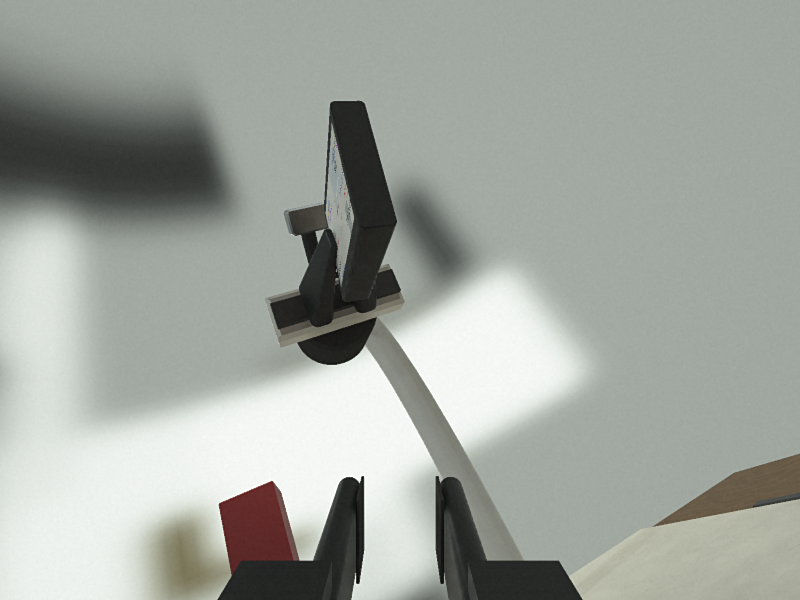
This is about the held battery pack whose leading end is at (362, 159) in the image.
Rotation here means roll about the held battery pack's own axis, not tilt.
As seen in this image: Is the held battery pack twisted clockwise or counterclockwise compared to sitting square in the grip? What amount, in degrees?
clockwise, 8°

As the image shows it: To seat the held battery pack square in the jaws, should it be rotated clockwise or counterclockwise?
counterclockwise

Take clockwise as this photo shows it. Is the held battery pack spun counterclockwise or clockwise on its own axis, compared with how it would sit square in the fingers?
clockwise

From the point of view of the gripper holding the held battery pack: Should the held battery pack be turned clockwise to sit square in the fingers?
yes
